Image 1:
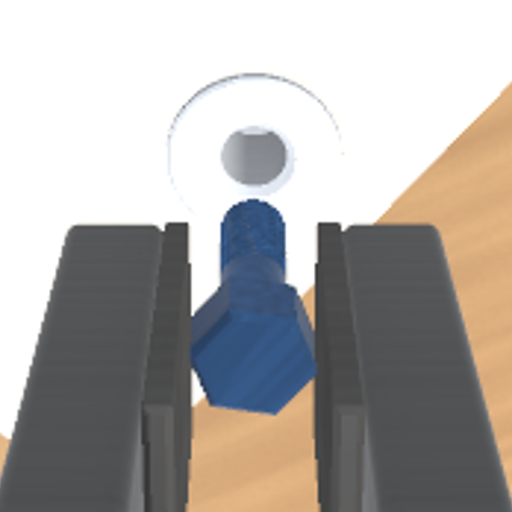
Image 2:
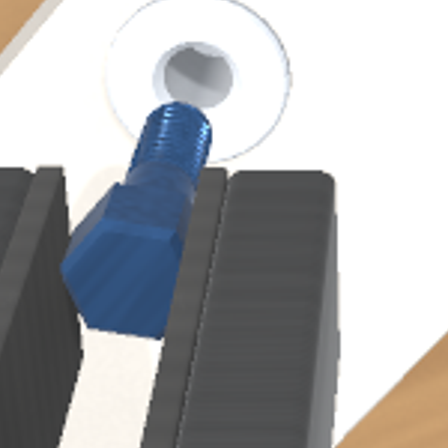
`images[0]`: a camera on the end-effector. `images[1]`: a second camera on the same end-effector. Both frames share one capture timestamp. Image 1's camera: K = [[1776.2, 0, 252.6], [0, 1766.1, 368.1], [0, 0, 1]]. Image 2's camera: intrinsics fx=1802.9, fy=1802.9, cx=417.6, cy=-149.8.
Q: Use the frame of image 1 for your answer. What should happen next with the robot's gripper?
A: Shift the held fastener 1.0 mm toward the camera. Then slide it straight in.
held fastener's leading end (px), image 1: (252,226)
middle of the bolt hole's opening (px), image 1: (253,160)
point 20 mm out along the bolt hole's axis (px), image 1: (254,260)
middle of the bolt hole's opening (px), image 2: (196,82)
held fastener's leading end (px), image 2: (178,131)
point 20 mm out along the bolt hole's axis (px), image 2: (163,189)
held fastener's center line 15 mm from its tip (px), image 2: (150,221)
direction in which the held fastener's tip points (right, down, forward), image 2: [0.02, -0.31, 0.95]
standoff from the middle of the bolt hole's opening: 11.8 mm
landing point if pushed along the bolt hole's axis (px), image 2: (197,72)
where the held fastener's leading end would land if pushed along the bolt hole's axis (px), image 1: (252,169)
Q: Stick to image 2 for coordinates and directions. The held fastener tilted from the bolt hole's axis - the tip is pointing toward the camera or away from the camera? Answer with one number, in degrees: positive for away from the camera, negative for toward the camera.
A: 0
